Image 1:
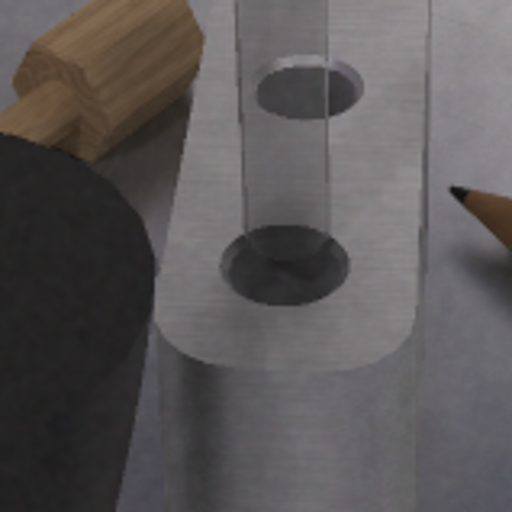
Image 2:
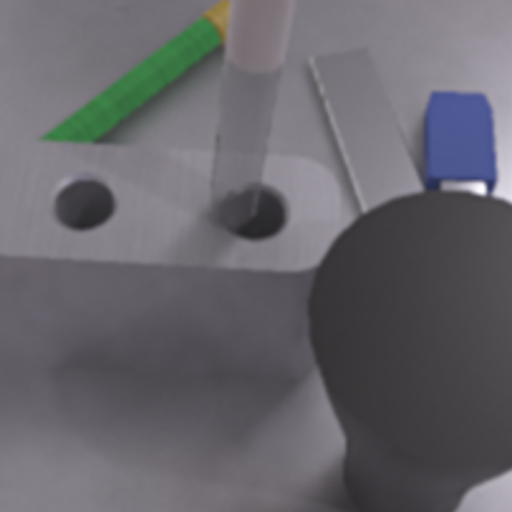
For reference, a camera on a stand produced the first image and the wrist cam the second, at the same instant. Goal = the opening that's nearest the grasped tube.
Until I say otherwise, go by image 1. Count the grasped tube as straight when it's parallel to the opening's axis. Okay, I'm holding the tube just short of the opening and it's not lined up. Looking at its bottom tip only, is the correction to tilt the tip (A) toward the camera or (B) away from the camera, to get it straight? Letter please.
A
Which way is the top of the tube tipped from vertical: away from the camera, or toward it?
toward
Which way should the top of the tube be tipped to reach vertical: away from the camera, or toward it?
away
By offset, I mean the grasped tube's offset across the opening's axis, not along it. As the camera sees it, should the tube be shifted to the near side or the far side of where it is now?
the near side
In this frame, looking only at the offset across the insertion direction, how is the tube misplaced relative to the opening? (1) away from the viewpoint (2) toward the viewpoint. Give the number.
1
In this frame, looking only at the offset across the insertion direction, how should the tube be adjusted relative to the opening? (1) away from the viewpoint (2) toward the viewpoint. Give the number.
2
